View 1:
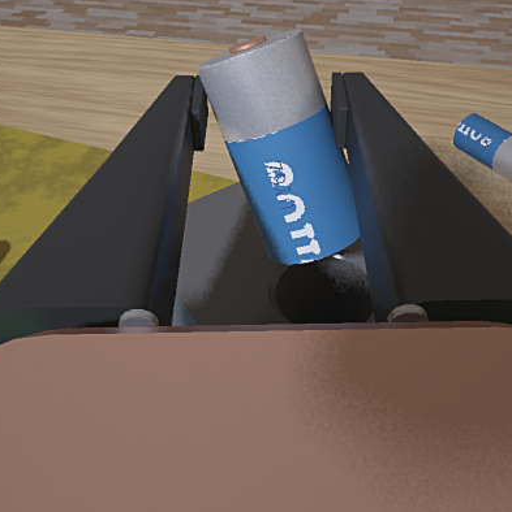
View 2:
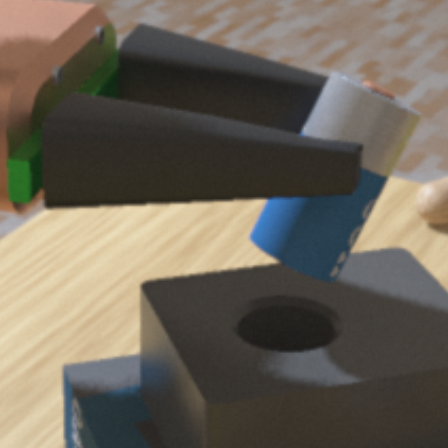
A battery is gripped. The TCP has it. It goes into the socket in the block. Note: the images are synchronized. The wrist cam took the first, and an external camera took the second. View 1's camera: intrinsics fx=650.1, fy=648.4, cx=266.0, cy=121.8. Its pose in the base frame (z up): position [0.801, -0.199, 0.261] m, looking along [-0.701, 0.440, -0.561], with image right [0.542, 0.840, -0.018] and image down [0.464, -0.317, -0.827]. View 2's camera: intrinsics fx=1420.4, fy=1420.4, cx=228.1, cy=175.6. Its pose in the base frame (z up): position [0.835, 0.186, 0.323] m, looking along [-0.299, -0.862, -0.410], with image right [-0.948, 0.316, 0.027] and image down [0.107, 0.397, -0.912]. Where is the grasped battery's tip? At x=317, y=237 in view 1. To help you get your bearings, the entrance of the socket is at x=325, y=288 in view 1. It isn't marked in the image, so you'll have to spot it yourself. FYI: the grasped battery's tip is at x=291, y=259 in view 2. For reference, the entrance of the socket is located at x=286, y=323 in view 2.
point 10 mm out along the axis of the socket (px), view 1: x=327, y=261
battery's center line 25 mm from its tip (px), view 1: x=284, y=145
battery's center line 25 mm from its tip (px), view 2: x=334, y=176
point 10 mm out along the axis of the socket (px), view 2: x=288, y=290
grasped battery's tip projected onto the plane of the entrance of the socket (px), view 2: x=288, y=318
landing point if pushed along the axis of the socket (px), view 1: x=315, y=287

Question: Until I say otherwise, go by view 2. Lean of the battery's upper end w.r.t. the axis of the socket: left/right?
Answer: right

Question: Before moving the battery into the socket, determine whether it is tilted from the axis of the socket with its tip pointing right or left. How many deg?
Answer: 24° left

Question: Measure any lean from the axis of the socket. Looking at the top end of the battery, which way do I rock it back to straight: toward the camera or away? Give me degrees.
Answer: Toward the camera, 16°

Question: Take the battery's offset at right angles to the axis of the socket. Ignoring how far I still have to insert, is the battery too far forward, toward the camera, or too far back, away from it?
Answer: It's too far back.

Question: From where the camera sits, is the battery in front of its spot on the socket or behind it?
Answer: behind

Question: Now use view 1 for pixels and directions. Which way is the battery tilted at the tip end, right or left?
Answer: Right

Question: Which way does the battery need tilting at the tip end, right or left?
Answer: Left
